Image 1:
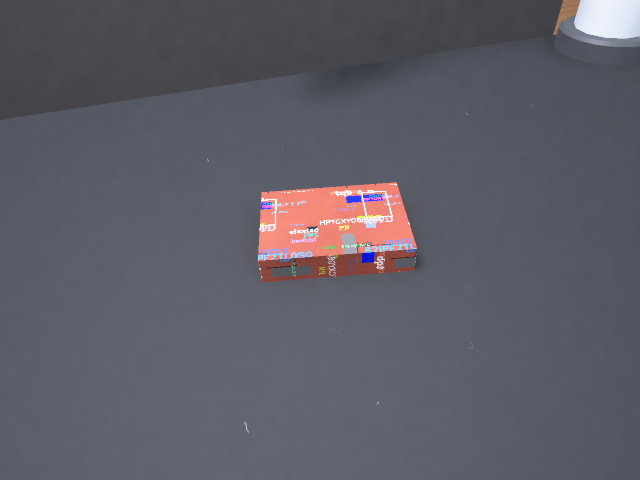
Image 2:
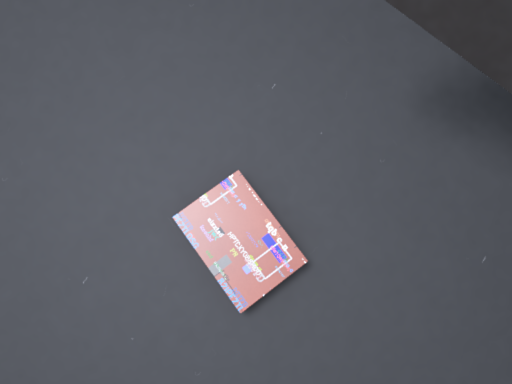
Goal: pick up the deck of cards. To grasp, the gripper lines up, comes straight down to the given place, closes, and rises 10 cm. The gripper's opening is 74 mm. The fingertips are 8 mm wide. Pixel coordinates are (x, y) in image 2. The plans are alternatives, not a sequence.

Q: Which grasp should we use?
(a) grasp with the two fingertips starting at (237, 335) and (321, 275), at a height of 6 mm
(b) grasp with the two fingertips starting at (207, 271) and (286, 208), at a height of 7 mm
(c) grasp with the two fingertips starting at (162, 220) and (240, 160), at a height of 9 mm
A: (b)

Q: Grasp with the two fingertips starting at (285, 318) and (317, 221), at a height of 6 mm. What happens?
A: It slips out as the fingers close.

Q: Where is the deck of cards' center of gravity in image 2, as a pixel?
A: (239, 239)

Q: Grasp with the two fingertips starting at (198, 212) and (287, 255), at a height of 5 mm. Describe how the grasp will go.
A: A finger hits the deck of cards on the way in.

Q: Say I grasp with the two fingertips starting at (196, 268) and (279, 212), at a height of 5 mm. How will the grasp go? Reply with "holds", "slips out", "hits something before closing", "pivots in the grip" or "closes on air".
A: holds

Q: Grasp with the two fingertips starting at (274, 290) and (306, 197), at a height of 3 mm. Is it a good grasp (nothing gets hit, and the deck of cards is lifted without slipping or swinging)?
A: No.
